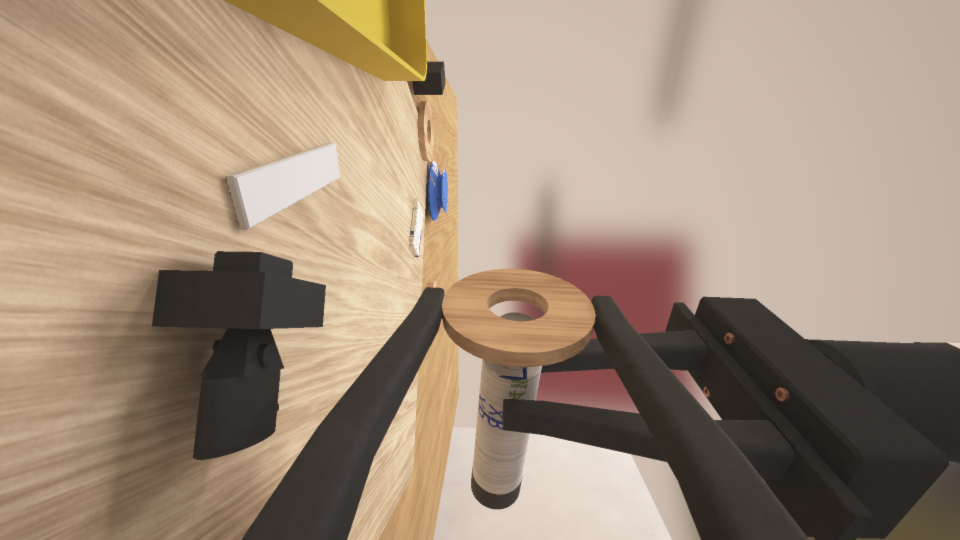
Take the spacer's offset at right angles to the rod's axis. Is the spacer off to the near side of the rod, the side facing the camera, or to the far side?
far

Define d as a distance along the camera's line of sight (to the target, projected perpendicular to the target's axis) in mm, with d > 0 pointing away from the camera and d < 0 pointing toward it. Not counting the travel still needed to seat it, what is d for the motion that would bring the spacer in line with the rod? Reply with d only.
-1

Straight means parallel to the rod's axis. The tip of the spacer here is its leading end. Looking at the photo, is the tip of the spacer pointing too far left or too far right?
It's pointing too far right.
